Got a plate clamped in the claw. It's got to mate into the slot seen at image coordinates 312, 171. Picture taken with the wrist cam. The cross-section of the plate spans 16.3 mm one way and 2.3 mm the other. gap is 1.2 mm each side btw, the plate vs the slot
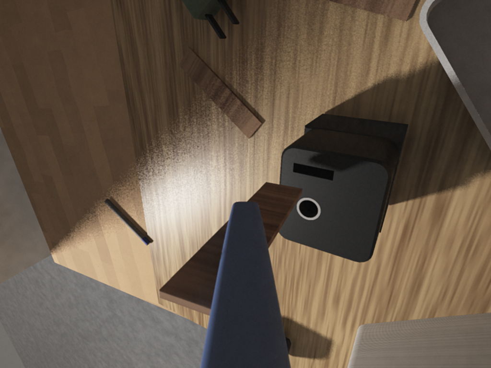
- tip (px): [283, 187]
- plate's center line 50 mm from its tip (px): [239, 243]
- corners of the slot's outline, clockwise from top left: [293, 162], [334, 170], [332, 180], [292, 172]
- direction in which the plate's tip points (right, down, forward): [0.37, -0.32, 0.87]
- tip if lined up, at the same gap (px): [303, 181]
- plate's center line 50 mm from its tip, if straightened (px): [220, 250]
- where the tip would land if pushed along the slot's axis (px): [294, 177]
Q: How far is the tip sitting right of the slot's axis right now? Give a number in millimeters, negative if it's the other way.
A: -8.6
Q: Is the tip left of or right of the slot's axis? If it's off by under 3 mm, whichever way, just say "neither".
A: left
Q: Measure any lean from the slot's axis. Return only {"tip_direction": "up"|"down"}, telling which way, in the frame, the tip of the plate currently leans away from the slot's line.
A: {"tip_direction": "down"}
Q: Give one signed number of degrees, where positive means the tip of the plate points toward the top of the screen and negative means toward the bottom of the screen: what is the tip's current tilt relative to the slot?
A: -4.9
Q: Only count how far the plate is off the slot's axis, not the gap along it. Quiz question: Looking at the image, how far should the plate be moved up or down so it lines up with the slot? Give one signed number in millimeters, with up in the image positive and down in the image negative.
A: +4.9 mm
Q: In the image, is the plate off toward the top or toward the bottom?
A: Bottom
